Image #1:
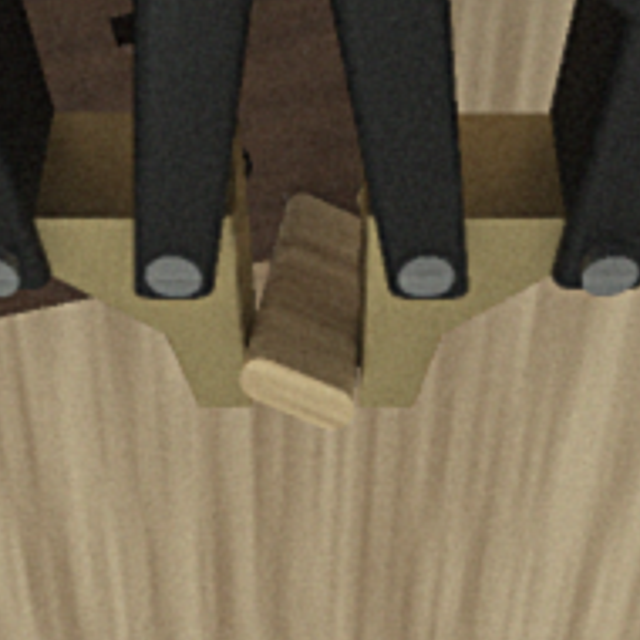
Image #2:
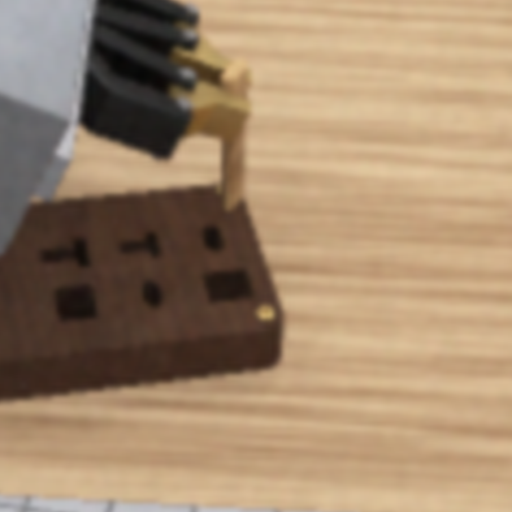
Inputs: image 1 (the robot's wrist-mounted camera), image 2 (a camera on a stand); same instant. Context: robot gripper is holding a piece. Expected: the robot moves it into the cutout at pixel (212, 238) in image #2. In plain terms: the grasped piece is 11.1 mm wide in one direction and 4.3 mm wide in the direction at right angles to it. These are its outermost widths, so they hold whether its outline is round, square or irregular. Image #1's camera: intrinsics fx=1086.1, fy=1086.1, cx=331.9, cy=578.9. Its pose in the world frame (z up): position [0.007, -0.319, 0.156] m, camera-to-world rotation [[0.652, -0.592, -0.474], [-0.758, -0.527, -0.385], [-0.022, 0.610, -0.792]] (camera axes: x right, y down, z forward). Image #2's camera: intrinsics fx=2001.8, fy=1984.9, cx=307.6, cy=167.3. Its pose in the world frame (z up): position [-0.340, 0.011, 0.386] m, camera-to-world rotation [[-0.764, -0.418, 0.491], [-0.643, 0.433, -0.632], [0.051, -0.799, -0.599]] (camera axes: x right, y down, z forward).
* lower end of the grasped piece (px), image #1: (327, 221)
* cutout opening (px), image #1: (203, 170)
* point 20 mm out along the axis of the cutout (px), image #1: (182, 226)
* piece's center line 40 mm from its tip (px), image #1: (303, 357)
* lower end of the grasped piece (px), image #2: (232, 198)
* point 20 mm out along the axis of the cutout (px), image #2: (214, 184)
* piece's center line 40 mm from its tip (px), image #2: (234, 92)
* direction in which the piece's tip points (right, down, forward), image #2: [-0.04, 0.78, 0.62]
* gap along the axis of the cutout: 3 mm
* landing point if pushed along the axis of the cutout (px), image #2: (232, 205)
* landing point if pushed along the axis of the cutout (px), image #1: (327, 214)
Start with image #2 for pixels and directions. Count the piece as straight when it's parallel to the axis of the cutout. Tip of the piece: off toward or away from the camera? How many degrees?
Away, 1.8°
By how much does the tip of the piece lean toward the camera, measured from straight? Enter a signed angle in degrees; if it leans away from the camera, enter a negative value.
-1.8°
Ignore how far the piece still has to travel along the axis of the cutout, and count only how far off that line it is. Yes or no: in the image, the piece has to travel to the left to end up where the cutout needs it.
Yes
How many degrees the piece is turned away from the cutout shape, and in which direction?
36.6° clockwise
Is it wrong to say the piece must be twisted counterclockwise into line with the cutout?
No
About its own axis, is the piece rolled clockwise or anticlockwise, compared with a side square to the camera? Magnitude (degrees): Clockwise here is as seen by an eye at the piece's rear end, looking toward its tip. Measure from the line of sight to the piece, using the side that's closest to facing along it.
Hard to tell from this view: probably between 55.0 degrees clockwise and 12.0 degrees clockwise. A closer look or another angle would help.
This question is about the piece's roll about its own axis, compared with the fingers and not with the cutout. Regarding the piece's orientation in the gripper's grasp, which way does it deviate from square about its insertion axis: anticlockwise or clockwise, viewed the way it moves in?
Clockwise
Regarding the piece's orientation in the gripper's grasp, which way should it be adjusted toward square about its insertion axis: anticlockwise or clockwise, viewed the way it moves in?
Anticlockwise
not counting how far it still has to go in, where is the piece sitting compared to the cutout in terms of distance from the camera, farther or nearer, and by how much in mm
farther, 16 mm
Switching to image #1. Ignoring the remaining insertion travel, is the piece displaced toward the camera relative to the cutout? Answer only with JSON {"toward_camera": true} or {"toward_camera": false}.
{"toward_camera": false}
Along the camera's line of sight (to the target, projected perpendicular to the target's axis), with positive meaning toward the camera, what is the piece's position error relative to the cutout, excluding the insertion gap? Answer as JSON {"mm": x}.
{"mm": -1}
